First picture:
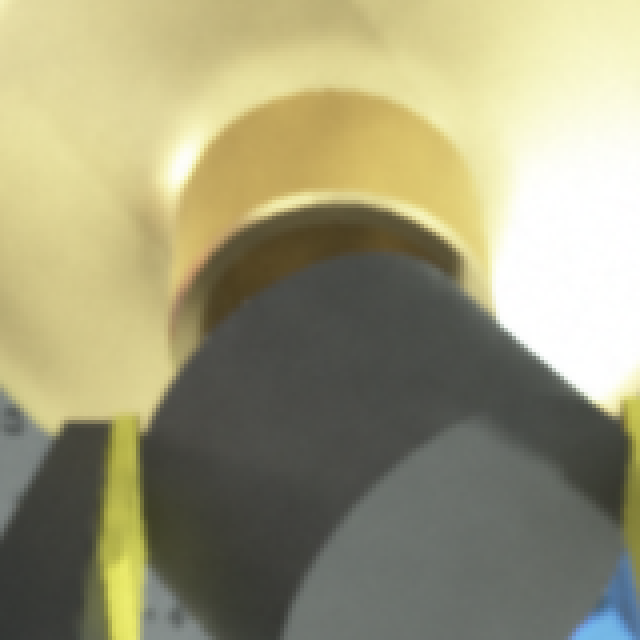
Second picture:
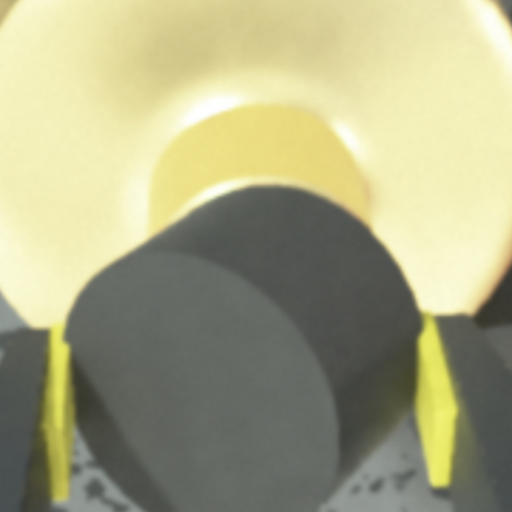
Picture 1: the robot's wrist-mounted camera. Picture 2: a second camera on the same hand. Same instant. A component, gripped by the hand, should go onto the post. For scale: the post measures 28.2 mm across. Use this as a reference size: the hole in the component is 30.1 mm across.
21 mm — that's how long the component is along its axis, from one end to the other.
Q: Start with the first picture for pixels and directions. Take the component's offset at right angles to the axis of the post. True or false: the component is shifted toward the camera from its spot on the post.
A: False

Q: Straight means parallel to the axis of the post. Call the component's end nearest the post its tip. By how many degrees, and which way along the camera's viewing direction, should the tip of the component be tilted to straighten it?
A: 8° away from the camera

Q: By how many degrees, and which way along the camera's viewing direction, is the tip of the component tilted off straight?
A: 8° toward the camera

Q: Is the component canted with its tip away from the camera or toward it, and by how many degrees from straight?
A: Tip toward the camera, 8°

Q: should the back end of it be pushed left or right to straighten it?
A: left

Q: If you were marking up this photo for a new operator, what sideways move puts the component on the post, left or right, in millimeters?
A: Right, 3 mm

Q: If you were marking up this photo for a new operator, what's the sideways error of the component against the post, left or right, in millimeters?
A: Left, 3 mm
